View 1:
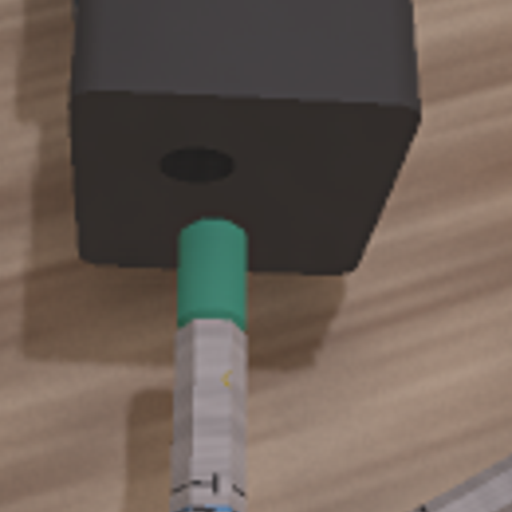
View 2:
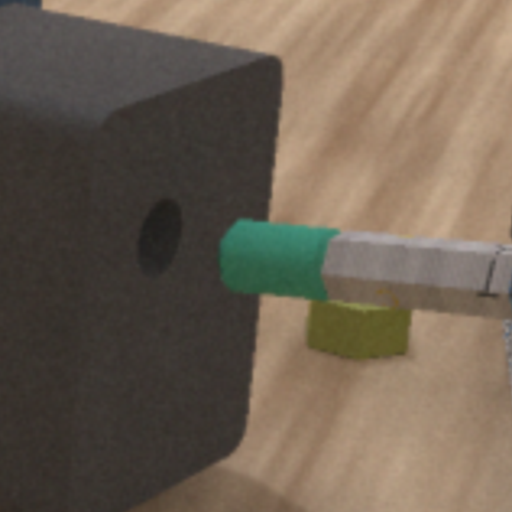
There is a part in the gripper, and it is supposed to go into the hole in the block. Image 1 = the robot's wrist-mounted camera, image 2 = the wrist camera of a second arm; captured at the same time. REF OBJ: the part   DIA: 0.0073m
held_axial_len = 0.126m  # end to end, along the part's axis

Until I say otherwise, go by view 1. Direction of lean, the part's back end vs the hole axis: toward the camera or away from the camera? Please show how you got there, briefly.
If it were straight, the part would be seen about 66° from end-on
It's seen about 58° from end-on
Its back end leans 66 - 58 = 8° toward the camera, so its leading end points away from the camera
Answer: Toward
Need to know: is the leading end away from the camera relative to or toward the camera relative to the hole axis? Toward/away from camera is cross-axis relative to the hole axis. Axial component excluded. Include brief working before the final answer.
View 1: leading end at (213,230), hole at (196,165)
View 2: leading end at (231,255), hole at (160,238)
Let g be the gap along the axis, d the offset away from view 1's camera, and s the offset to the right in view 1
s ≈ 1.9 mm
In view 1 it looks 7.0 mm out along the axis: 0.89 g + 0.46 d = 7.0
In view 2 it looks -0.1 mm across the axis (down is positive): 0.92 d - 0.39 s = -0.1
Solving: g = 7.5 mm, d = 0.7 mm
Answer: Away
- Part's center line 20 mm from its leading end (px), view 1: (210,399)
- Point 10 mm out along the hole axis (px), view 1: (194,248)
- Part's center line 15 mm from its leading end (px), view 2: (360,267)
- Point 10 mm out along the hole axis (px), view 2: (242,258)
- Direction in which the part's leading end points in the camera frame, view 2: [-0.76, -0.19, 0.63]
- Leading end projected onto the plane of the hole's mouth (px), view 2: (169,239)
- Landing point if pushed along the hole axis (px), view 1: (214,169)
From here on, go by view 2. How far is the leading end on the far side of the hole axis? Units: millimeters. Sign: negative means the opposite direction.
+2.1
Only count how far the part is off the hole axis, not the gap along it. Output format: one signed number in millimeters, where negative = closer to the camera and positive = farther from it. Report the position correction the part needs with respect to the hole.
-2.1
